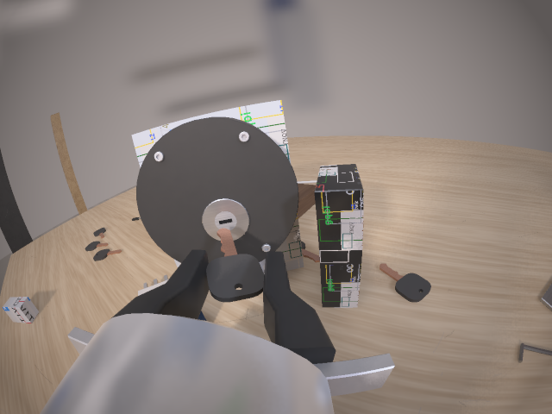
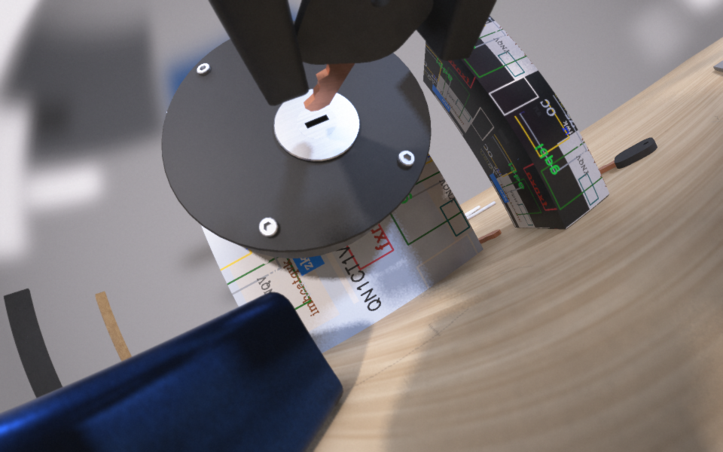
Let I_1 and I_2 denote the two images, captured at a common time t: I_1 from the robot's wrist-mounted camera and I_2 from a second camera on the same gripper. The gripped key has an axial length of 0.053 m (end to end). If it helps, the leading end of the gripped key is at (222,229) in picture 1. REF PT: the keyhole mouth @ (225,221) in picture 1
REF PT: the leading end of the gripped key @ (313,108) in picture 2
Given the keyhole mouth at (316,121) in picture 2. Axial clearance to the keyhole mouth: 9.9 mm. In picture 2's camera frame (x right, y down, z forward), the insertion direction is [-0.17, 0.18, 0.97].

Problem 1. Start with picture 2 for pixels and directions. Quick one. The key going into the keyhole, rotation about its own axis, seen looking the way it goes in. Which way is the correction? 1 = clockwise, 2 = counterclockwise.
2
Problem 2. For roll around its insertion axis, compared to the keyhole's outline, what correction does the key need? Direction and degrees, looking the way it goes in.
Counterclockwise 9°
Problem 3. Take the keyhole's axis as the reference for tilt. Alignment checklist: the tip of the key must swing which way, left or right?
right
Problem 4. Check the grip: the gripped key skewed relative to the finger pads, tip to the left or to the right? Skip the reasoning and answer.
Left
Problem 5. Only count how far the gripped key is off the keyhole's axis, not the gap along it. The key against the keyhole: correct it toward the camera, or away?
away
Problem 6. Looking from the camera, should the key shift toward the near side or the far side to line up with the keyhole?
Far side
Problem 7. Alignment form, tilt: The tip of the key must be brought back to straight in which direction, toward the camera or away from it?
The tip must be brought back 4° toward the camera.
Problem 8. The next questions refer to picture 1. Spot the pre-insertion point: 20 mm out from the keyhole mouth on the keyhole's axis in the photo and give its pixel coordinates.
(223,237)
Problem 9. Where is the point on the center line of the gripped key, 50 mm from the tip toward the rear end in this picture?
(239,292)
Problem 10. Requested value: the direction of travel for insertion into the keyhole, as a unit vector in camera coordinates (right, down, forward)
[-0.13, -0.37, 0.92]
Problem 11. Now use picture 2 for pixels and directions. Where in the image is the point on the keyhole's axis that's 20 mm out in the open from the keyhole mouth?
(318,86)
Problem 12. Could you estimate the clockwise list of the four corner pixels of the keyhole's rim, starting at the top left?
(304,123), (326,114), (329,119), (307,128)
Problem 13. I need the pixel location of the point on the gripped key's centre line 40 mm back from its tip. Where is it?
(361,20)
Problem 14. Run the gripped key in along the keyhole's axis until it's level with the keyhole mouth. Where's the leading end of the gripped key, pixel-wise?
(313,123)
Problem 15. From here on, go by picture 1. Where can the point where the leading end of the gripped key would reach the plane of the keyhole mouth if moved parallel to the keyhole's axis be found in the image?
(223,222)
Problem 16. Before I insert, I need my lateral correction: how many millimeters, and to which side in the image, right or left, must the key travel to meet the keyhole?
1.3 mm, right
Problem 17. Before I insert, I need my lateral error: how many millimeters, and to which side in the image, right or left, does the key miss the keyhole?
1.3 mm, left
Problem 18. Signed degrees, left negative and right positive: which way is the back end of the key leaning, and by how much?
+13°
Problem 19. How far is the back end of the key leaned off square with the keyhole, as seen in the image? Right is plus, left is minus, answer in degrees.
13°
